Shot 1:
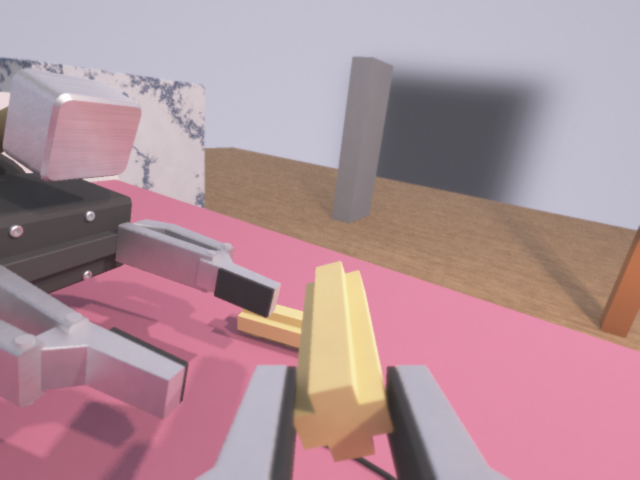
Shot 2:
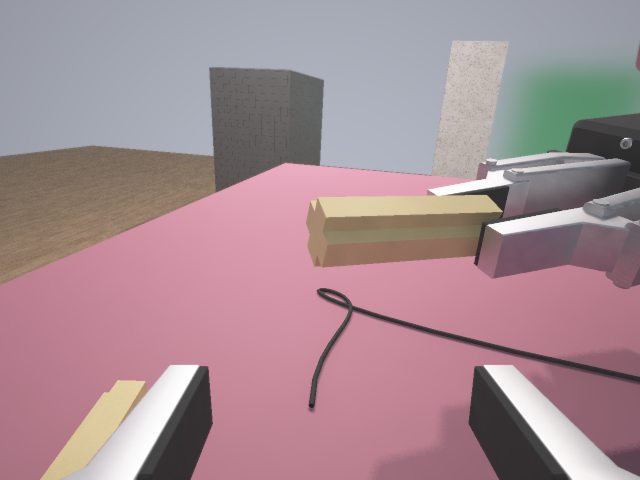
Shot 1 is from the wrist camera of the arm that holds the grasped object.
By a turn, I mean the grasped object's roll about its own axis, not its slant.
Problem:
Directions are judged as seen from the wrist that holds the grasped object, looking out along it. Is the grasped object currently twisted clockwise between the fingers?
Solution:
no
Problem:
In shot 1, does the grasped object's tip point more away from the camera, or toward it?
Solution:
away
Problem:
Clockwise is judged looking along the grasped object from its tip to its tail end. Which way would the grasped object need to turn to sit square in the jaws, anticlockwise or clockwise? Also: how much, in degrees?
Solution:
anticlockwise, 16°
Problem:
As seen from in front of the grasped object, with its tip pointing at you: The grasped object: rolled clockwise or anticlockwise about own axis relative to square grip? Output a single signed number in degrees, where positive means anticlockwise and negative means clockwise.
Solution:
-16
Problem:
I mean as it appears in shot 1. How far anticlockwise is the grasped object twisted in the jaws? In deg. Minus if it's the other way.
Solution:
16
